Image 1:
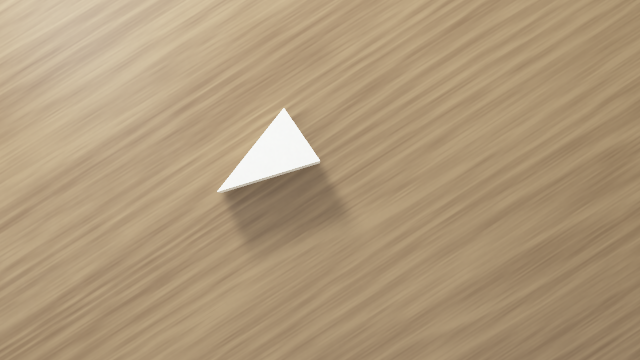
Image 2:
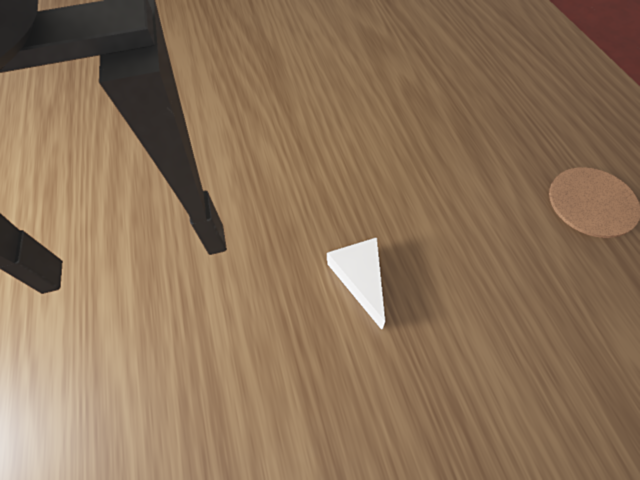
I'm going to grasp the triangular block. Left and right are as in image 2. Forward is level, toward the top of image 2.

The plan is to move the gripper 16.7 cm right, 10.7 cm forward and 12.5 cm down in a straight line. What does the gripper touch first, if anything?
Nothing
